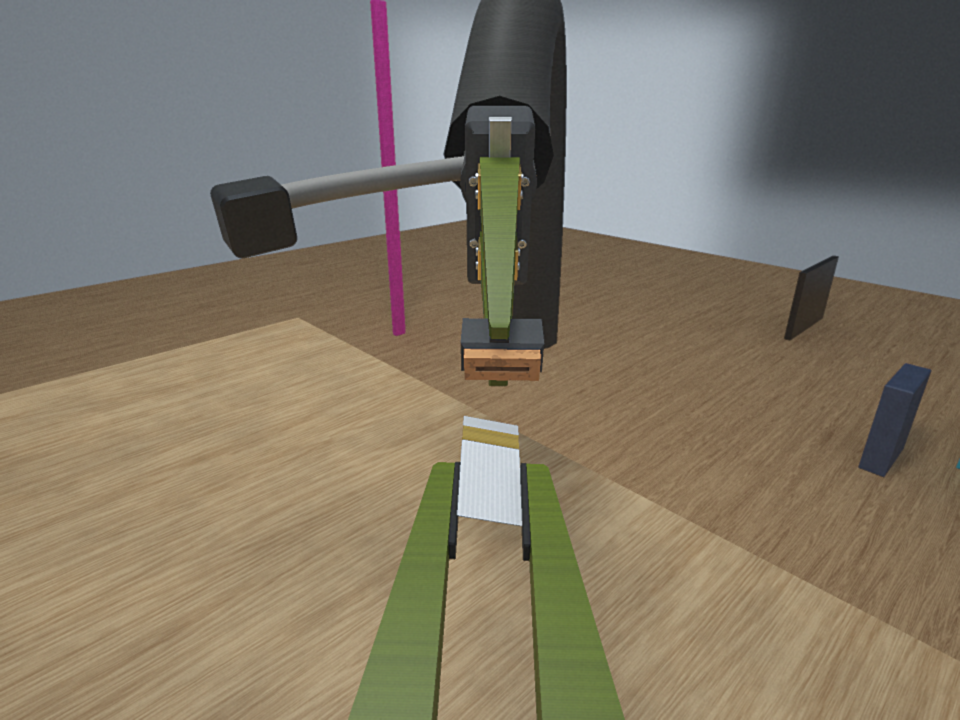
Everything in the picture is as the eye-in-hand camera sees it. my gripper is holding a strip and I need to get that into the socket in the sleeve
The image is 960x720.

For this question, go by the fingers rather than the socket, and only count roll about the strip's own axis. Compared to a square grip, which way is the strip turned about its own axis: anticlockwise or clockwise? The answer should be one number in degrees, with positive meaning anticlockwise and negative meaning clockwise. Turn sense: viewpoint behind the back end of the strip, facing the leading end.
-13
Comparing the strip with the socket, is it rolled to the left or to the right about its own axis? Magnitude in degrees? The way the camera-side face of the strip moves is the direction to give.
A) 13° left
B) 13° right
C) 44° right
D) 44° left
B
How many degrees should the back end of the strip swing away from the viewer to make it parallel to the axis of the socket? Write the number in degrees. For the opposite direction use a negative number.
0
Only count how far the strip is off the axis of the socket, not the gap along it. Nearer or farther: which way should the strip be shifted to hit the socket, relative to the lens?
Nearer
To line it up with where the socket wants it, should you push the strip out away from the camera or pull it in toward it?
Pull in
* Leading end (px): (490, 421)
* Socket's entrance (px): (502, 369)
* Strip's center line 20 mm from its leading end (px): (490, 471)
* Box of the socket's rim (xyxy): [475, 366, 529, 372]
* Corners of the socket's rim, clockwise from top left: (475, 366), (529, 367), (528, 372), (475, 371)
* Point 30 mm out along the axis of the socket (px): (502, 431)
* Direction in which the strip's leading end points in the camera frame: [0.02, -0.59, 0.81]
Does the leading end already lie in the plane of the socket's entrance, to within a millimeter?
No
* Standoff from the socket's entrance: 2.28 cm
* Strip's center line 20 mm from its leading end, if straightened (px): (490, 470)
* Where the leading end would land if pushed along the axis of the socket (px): (491, 375)
